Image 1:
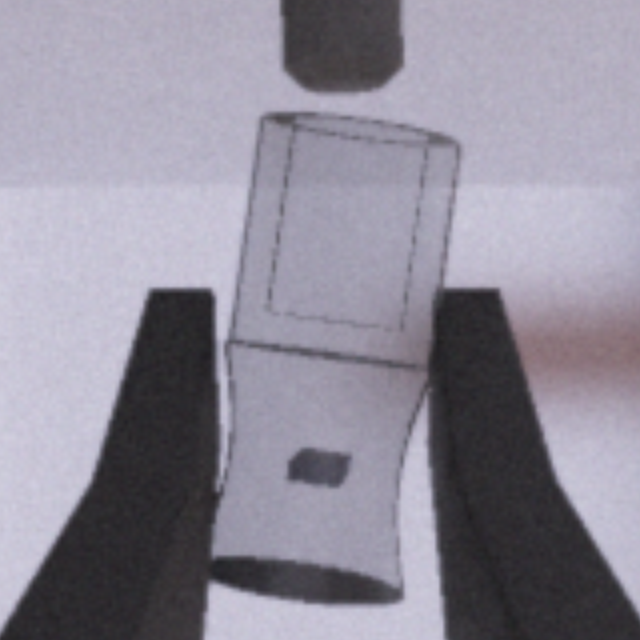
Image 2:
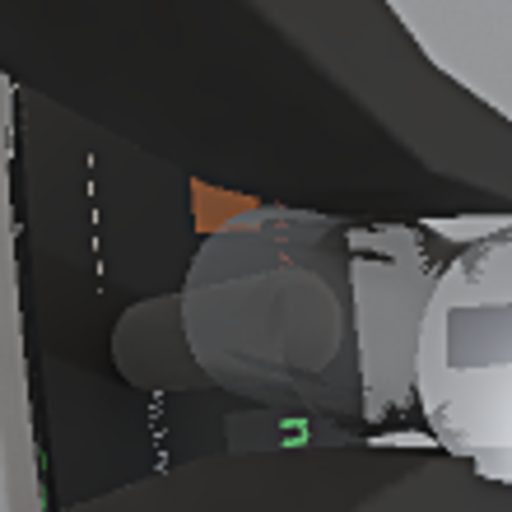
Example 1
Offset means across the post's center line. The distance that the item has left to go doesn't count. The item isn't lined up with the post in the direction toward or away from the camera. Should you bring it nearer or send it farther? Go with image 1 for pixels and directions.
Farther
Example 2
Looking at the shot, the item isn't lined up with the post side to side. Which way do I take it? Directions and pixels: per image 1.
Left
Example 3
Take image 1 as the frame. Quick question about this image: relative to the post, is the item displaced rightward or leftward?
It's displaced rightward.
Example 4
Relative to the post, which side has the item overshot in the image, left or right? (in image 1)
Right
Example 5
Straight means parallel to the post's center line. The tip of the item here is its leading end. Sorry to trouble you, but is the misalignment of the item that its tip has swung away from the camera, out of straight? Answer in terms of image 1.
No
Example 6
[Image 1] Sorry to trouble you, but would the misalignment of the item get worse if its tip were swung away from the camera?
No
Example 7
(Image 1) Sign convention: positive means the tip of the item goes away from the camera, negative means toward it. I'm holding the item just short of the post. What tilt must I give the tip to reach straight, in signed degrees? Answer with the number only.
2
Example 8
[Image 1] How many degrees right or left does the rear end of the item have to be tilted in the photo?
10° right.
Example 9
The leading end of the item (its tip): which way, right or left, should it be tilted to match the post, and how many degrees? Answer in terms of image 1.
Left, 10°
